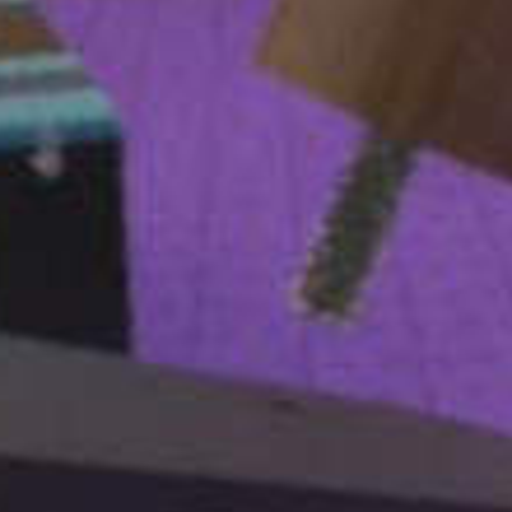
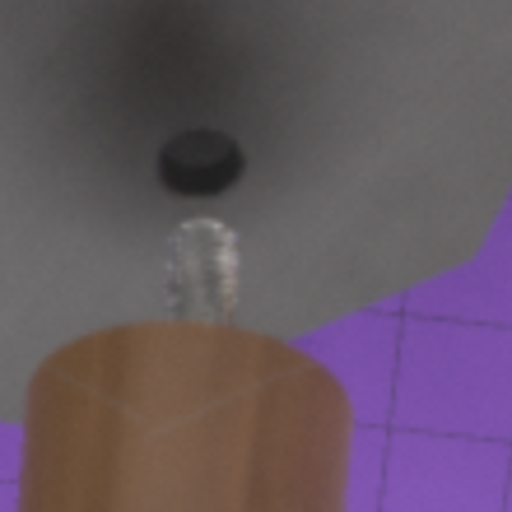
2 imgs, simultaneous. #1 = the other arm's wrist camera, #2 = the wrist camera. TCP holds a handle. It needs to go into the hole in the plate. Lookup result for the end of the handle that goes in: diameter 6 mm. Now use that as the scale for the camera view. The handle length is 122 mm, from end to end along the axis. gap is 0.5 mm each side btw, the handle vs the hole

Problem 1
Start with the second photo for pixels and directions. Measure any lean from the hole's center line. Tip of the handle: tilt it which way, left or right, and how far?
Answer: 8° to the left
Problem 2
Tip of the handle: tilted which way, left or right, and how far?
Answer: 8° to the right
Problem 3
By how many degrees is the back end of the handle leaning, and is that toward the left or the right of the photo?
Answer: 8°, toward the left.
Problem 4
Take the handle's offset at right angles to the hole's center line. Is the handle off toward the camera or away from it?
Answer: away
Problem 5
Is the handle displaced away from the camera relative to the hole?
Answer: Yes
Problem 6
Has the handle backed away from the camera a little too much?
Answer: Yes
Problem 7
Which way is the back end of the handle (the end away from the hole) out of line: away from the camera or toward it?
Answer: Away from the camera
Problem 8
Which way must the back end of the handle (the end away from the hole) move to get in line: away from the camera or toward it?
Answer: Toward it
